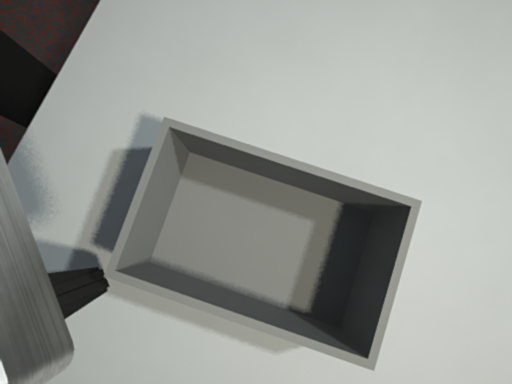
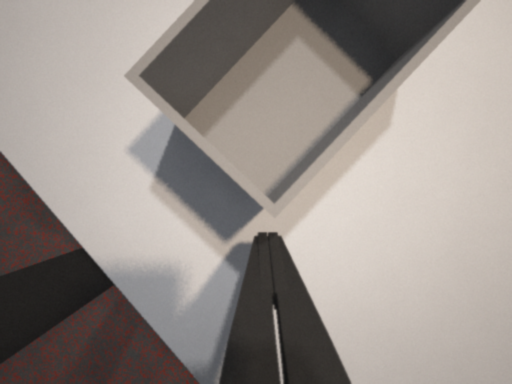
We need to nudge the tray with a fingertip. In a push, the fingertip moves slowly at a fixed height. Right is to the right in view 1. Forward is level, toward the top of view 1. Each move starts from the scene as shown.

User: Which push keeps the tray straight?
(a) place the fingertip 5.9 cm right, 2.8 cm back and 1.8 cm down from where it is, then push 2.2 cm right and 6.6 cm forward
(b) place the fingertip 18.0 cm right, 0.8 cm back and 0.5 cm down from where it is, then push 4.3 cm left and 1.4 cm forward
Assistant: (b)

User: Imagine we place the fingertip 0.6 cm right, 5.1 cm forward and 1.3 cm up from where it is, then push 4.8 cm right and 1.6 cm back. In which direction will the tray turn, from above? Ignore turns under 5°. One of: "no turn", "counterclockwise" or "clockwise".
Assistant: no turn

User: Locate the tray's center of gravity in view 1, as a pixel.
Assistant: (263, 237)
